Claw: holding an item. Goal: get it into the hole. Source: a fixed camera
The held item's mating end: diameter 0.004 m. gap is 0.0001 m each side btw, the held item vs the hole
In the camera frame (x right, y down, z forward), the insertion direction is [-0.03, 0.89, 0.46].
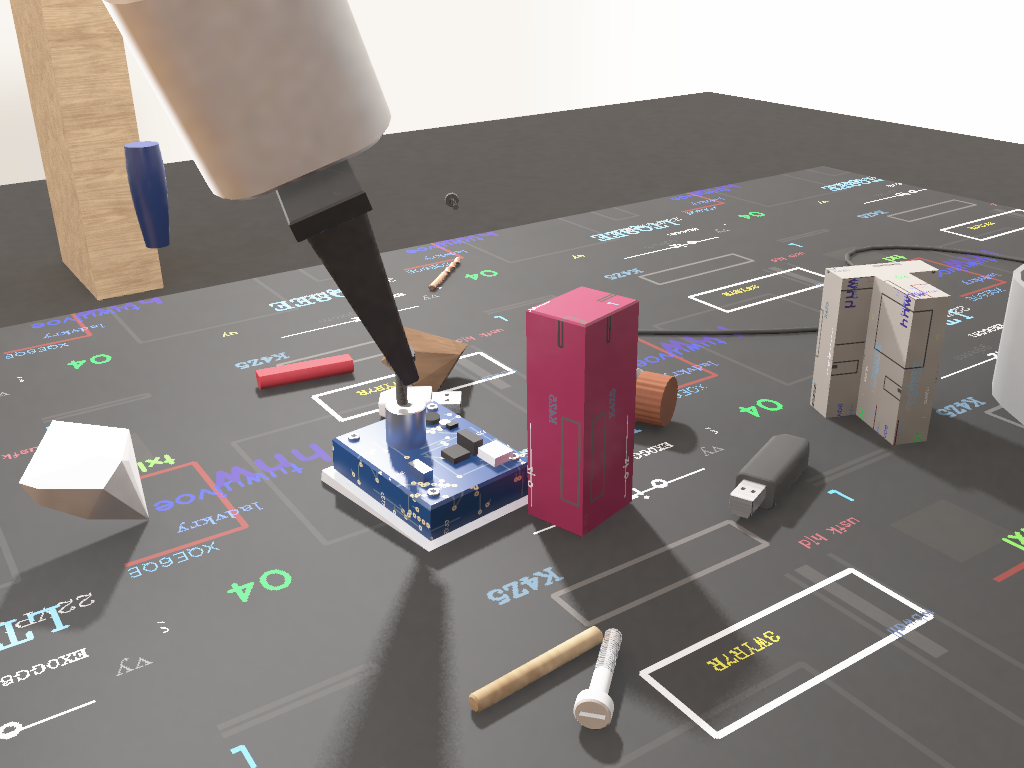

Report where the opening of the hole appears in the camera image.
(405, 404)
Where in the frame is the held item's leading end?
(402, 402)
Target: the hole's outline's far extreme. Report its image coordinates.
(405, 401)
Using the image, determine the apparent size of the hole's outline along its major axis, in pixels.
13
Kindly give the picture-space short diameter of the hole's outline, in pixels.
6
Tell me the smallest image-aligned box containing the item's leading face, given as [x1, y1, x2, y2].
[396, 398, 407, 406]
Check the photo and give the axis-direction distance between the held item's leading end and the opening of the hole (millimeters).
1.7
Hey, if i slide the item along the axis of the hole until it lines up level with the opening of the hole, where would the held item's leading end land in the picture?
(402, 406)
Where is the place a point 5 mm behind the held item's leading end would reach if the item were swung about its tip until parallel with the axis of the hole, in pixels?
(401, 389)
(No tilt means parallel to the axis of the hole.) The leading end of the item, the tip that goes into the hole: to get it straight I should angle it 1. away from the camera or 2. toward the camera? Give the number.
2
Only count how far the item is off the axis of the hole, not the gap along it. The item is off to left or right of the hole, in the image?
Left
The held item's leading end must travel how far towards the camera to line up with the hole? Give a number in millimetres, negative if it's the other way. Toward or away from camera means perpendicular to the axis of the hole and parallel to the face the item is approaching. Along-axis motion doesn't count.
-1.8
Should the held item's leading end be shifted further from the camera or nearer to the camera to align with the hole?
further
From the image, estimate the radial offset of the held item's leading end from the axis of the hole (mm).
2.2
